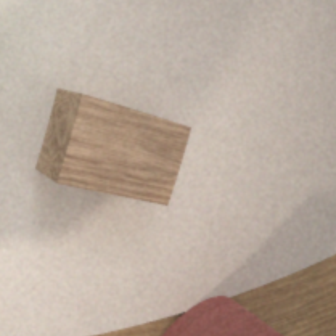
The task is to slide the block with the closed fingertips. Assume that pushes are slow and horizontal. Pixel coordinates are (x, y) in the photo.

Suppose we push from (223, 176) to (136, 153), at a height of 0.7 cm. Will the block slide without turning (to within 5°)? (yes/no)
yes
